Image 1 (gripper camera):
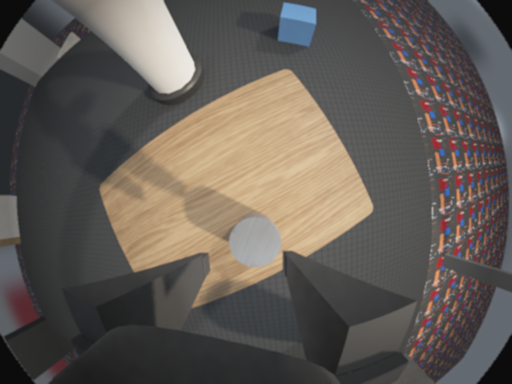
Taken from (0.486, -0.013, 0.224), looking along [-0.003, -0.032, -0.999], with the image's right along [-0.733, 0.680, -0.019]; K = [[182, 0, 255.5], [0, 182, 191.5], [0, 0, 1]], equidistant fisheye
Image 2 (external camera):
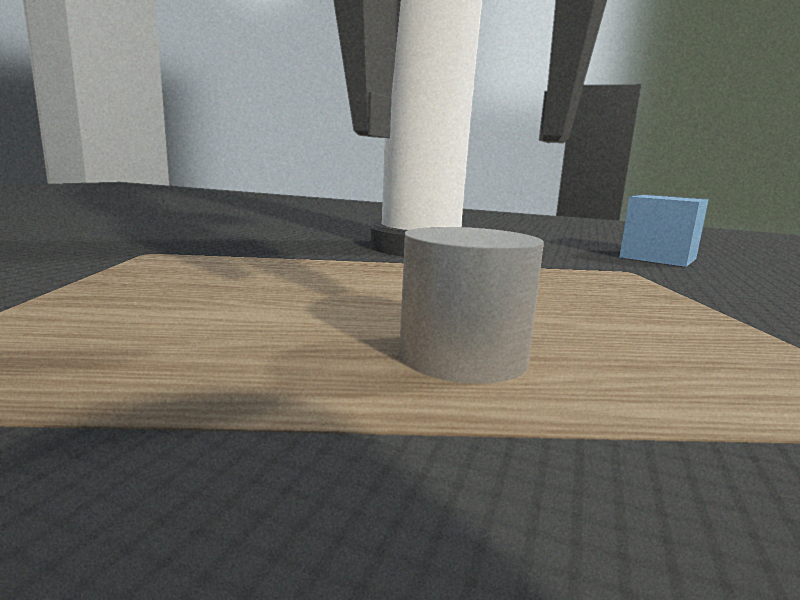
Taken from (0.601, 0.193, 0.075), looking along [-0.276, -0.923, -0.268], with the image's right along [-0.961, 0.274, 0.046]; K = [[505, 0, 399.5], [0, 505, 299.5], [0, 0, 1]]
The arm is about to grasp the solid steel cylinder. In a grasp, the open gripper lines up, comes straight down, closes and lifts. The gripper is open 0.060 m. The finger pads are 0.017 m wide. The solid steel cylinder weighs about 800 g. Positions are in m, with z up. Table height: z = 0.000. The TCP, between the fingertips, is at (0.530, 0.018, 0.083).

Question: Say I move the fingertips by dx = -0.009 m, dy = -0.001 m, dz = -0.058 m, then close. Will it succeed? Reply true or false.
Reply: true

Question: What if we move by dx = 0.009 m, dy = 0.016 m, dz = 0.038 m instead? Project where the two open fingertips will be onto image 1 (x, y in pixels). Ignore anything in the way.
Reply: (204, 304) and (295, 303)

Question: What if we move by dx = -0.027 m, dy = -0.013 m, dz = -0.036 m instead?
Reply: (229, 223) and (290, 220)
